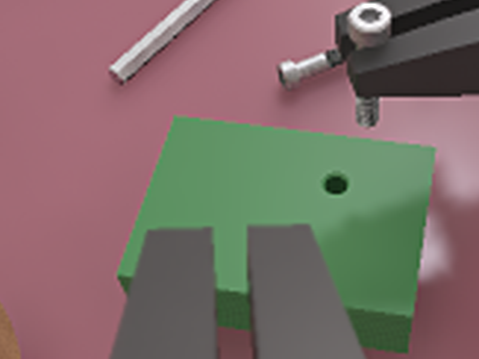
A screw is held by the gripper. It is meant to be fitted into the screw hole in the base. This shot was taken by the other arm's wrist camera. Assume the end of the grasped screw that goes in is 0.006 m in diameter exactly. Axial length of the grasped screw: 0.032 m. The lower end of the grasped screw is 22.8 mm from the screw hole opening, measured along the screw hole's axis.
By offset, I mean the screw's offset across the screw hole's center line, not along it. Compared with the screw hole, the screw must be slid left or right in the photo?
Left

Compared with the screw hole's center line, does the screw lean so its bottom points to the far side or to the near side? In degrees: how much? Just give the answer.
0 deg

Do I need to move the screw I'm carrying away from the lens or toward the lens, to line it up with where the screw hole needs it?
I need to move it toward the lens.

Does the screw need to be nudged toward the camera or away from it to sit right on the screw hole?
Toward it
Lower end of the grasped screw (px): (367,119)
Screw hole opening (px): (335,183)
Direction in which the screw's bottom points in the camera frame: [0.01, 0.51, 0.86]
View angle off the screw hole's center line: 38 deg
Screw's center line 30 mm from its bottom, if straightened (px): (369,23)
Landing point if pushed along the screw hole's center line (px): (365,177)
